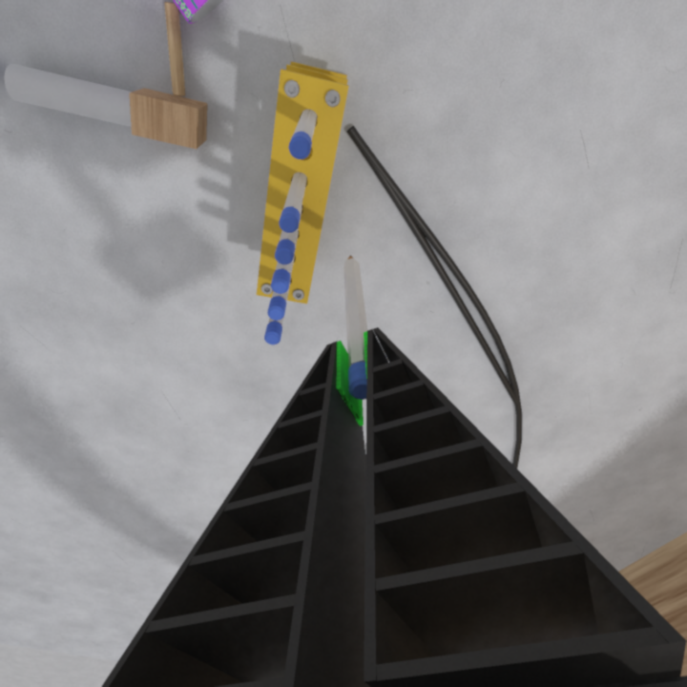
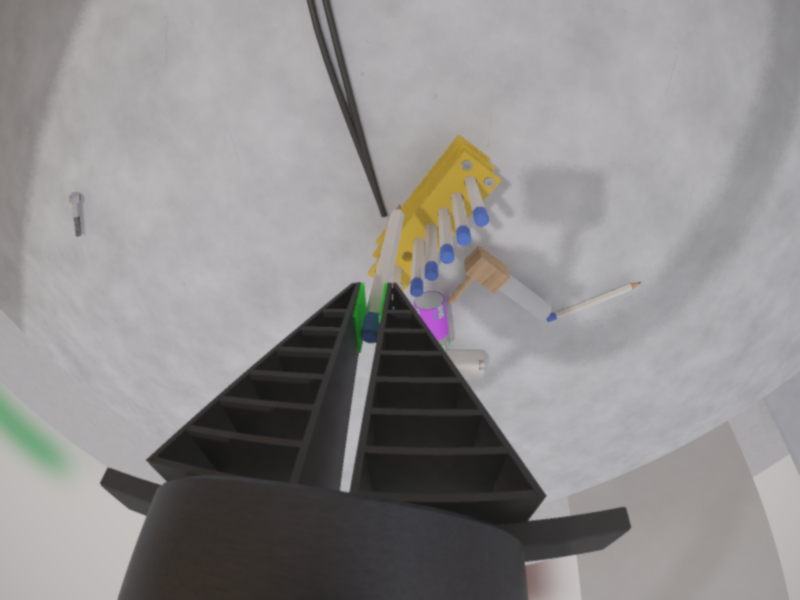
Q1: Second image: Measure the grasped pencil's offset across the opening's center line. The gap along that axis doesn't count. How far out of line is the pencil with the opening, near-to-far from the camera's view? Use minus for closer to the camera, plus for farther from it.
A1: -44.2 mm
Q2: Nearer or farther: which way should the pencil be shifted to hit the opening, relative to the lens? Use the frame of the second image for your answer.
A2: Farther
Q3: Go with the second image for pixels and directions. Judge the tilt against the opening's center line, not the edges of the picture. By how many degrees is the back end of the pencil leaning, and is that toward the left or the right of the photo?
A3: 2°, toward the left.
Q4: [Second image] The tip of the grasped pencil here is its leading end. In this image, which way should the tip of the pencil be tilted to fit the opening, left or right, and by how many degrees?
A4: Left, 2 degrees
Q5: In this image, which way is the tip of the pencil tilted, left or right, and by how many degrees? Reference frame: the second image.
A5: Right, 2 degrees
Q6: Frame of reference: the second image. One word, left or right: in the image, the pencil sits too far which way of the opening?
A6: left
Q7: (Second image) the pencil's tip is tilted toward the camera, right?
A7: yes
